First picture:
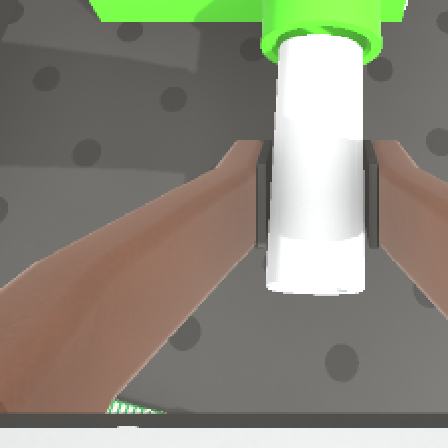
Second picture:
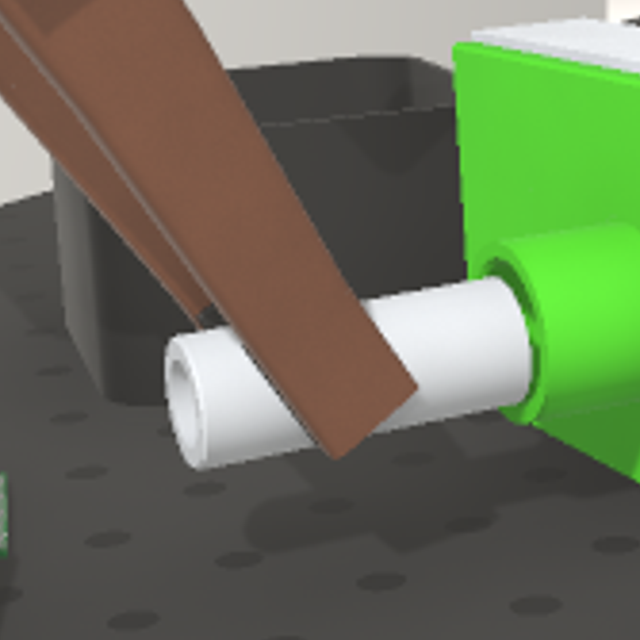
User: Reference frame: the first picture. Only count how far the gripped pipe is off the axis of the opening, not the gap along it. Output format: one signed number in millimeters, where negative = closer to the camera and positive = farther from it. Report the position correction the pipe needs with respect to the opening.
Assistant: -1.3
